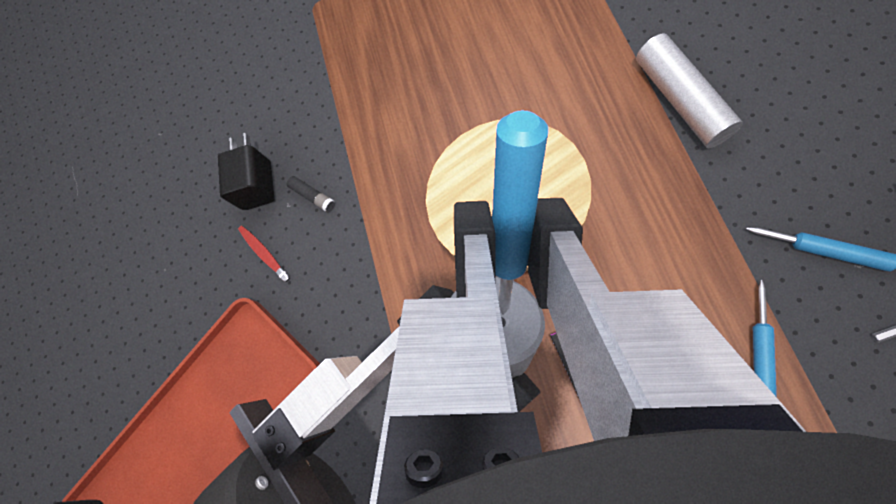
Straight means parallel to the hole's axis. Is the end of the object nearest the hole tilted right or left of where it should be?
right
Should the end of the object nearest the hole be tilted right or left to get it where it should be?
left
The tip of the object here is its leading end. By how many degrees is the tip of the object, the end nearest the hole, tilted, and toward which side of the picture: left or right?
6° to the right
